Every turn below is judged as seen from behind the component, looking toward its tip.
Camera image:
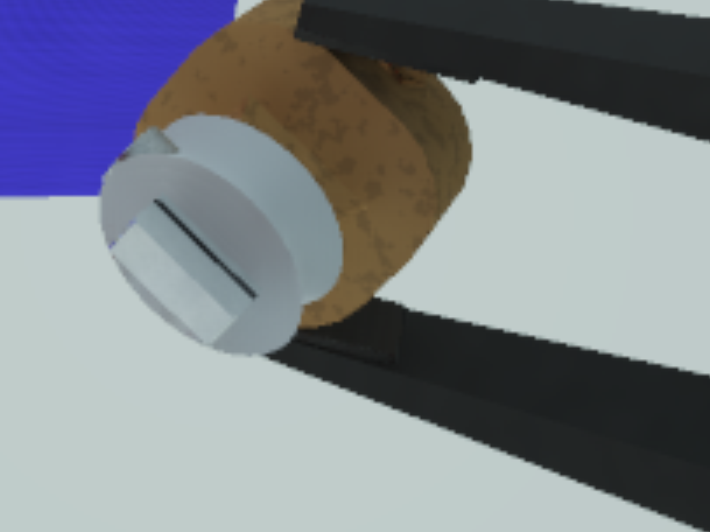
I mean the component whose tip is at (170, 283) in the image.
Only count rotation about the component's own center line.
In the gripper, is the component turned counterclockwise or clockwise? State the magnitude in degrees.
Counterclockwise, 27°
